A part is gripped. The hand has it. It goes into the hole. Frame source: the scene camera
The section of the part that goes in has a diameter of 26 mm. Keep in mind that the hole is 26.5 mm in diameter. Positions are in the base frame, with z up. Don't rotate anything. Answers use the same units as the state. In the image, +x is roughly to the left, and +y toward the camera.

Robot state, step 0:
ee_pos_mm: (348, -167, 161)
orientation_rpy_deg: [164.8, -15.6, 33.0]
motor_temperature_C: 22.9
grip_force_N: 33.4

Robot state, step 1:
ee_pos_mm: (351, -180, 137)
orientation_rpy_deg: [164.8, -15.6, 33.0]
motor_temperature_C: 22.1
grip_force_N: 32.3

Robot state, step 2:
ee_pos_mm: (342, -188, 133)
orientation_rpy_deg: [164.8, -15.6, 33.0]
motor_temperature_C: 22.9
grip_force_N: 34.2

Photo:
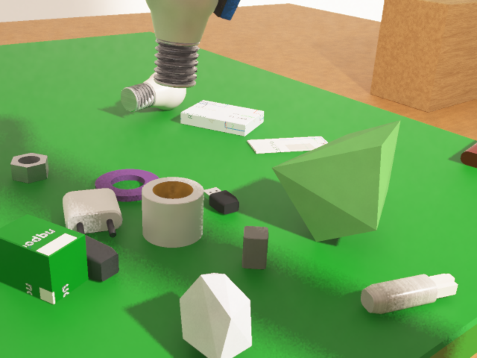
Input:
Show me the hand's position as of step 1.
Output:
(351, -180, 137)
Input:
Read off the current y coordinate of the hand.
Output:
-188
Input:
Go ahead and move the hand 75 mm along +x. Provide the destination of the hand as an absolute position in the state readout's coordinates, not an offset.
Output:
(417, -188, 133)
